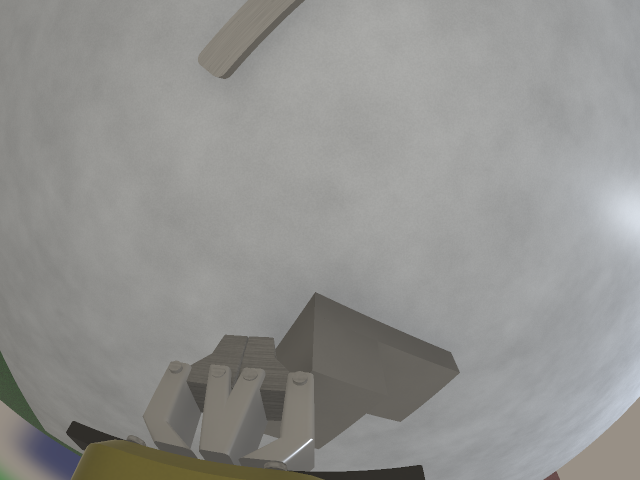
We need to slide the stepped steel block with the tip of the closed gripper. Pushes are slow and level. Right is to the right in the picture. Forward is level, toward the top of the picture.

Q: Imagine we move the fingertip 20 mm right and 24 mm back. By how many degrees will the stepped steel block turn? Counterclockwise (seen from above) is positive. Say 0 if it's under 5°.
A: 0

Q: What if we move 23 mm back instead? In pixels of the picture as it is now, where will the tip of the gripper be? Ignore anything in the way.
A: (259, 389)

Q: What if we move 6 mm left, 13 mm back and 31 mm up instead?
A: (225, 437)

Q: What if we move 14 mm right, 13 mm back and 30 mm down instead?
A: (295, 329)

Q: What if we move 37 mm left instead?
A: (166, 344)

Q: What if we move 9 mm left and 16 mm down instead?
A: (238, 325)

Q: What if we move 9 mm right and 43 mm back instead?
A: (284, 415)

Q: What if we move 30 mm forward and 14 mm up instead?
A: (229, 314)

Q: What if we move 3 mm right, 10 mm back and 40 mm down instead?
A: (274, 310)
